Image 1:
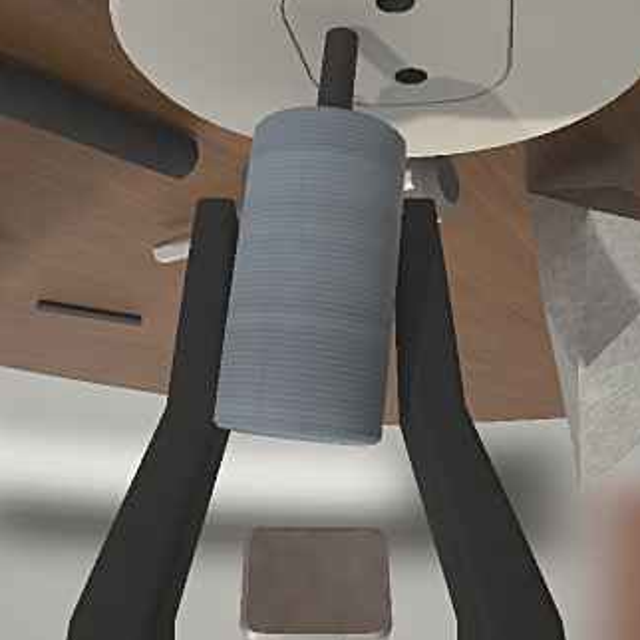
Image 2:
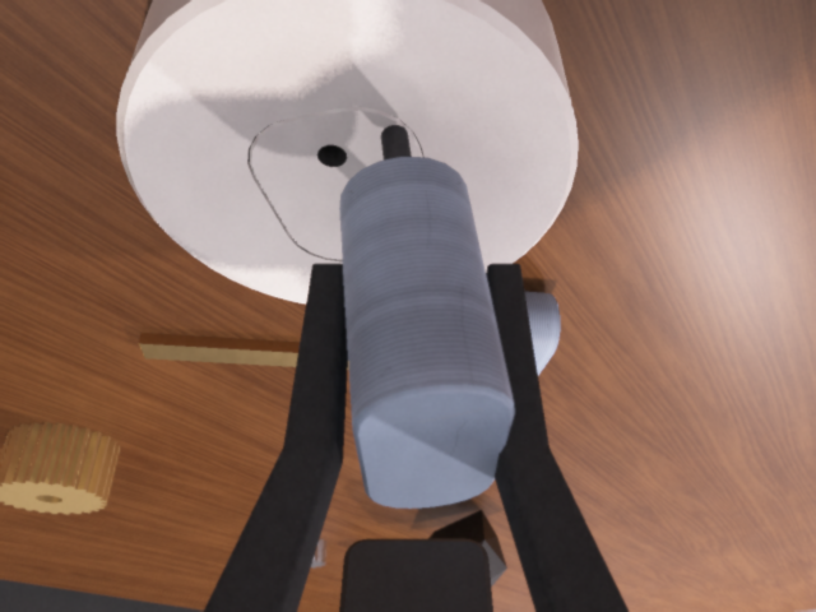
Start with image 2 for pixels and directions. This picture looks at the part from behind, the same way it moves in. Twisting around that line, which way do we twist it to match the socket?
Counterclockwise.

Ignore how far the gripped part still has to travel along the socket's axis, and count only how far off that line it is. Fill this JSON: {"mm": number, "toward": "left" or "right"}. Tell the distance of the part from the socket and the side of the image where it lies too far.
{"mm": 8.0, "toward": "right"}

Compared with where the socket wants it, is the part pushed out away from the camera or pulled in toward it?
Pulled in

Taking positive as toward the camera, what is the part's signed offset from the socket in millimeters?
+6.1 mm

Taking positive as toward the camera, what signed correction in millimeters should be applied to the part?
-6.1 mm

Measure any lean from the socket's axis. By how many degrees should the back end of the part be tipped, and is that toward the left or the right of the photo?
5°, toward the left.

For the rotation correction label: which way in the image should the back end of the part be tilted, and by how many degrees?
Left, 5°

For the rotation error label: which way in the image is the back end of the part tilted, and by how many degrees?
Right, 5°
